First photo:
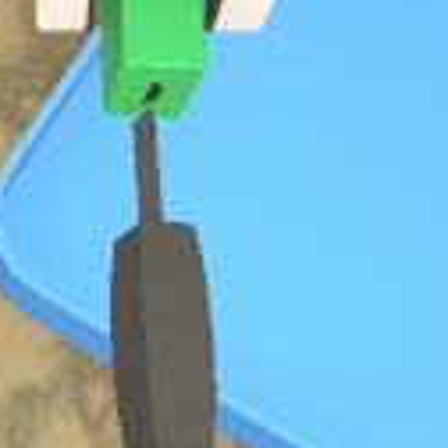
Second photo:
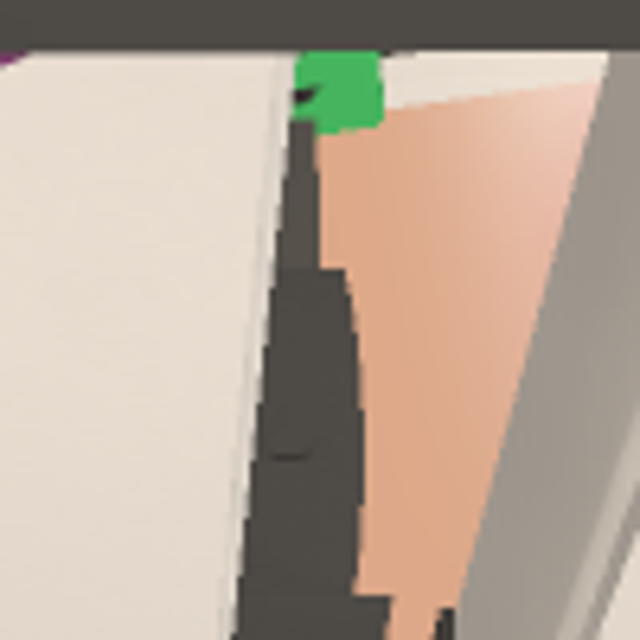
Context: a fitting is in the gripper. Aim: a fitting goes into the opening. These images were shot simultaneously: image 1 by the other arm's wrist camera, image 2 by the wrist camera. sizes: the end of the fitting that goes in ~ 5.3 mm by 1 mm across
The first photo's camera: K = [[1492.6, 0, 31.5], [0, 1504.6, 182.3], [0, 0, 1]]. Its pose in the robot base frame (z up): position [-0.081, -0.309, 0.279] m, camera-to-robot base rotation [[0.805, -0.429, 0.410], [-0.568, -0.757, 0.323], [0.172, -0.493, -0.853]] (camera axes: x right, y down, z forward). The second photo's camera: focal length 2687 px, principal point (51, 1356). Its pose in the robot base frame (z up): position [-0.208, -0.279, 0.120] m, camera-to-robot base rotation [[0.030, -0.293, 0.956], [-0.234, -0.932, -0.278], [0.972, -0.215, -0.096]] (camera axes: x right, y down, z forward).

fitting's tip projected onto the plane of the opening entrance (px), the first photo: (143, 92)
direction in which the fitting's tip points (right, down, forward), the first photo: [-0.05, -0.95, 0.31]
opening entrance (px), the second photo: (279, 100)
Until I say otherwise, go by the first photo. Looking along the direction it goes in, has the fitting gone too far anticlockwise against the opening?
No
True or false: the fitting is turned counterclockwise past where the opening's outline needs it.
False
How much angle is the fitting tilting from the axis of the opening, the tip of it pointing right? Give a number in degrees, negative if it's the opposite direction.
-1
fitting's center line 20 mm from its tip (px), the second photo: (284, 369)
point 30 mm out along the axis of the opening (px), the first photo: (166, 343)
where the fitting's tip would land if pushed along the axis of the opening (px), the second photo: (277, 88)
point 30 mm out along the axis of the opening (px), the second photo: (301, 461)
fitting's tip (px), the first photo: (144, 115)
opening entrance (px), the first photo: (153, 93)
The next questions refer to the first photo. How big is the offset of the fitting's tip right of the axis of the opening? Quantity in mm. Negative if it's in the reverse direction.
-1.2
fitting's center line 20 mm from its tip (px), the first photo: (157, 283)
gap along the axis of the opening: 2.9 mm
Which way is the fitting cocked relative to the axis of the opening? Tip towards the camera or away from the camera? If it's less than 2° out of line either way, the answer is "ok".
towards
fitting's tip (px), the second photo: (279, 121)
